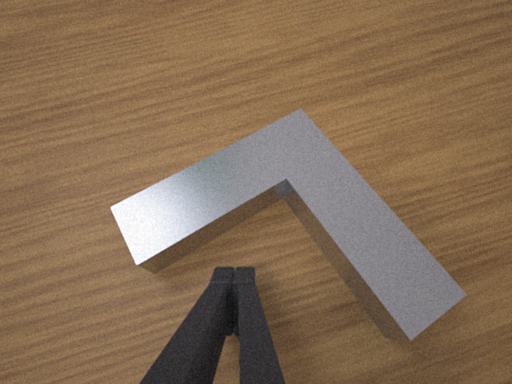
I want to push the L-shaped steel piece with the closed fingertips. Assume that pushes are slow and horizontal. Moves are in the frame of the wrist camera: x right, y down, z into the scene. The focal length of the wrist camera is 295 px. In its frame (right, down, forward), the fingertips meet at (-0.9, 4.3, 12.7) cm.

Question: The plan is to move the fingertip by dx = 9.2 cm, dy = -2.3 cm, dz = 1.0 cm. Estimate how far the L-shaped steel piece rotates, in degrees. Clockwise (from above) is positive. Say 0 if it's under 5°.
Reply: -38

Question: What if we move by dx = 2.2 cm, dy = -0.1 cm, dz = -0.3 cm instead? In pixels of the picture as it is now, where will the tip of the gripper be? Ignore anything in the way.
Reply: (288, 292)
